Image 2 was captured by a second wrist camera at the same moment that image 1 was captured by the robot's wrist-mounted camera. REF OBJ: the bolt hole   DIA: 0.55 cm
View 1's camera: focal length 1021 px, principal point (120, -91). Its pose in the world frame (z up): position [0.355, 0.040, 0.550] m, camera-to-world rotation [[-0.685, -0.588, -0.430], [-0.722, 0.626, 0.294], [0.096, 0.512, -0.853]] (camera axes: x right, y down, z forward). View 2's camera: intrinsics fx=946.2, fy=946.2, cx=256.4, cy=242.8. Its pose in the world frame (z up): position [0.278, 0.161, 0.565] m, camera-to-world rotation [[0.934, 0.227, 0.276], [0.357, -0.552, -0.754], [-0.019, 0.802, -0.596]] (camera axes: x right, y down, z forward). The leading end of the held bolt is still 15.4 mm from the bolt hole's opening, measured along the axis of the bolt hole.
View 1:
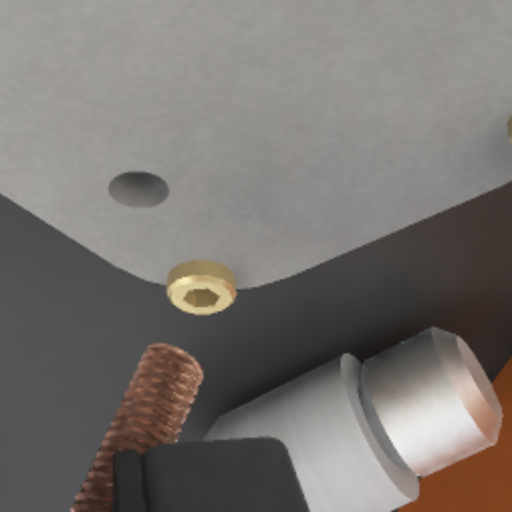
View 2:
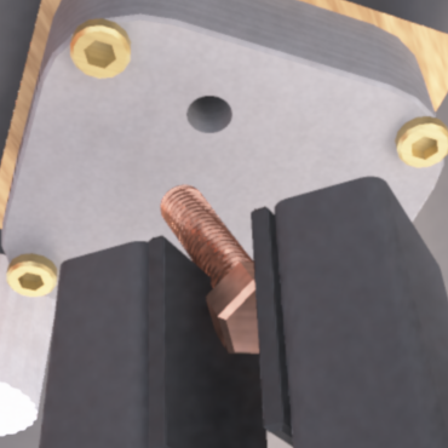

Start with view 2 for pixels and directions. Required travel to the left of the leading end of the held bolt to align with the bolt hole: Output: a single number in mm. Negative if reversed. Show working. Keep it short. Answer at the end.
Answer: Tip at (180, 203), bolt hole at (209, 114)
Gap along the axis ≈ 15.4 mm
Pushed straight in, it lands at (181, 121)
Its miss has a component of 27.8 px to the left
Scale that way ≈ 8.34 px/mm
Offset = 27.8 / 8.34 = 3.3 mm
=> -3.3
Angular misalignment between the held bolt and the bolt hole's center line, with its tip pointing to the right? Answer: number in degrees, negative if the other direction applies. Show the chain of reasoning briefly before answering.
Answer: Tip at (180, 203)
10 mm back along its center line: (213, 249)
If it were straight, that would be at (180, 268)
The difference has a component of 33.7 px to the right
At about 9.98 px/mm, that's 33.7 / 9.98 = 3.4 mm
Its tail end leans asin(3.4 / 10) = 20° that way, so its tip points to the left
=> -20
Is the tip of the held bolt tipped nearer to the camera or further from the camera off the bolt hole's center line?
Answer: Further
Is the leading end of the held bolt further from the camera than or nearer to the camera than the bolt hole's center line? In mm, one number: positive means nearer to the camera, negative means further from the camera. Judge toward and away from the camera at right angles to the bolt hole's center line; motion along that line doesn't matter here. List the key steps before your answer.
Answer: View 2: tip at (180, 203), bolt hole at (209, 114)
View 1: tip at (175, 361), bolt hole at (138, 190)
Let g be the gap along the axis, d the offset away from view 2's camera, and s the offset to the right in view 2
s ≈ -3.3 mm
In view 2 it looks 9.5 mm out along the axis: 0.57 g + 0.82 d + 0.02 s = 9.5
In view 1 it looks 12.8 mm out along the axis: 0.81 g - 0.52 d - 0.27 s = 12.8
Solving: g = 15.3 mm, d = 1.0 mm
=> -1.0
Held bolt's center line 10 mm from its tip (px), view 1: (120, 484)
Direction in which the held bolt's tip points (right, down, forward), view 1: [0.43, -0.56, 0.71]
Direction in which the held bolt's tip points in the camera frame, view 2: [-0.39, -0.49, 0.78]
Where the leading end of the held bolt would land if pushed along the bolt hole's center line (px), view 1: (176, 196)
